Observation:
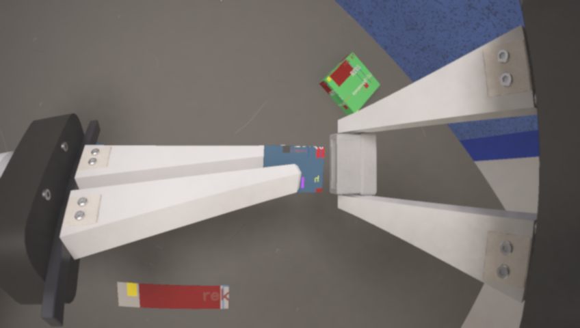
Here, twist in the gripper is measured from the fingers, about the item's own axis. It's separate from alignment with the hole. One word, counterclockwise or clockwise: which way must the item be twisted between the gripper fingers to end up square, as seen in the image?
clockwise
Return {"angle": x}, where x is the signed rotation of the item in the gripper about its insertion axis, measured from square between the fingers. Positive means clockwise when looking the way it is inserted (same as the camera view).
{"angle": -30}
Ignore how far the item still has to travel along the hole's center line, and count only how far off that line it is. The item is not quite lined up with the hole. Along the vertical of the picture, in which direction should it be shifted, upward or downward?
Upward
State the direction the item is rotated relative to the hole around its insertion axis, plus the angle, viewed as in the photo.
clockwise, 9°
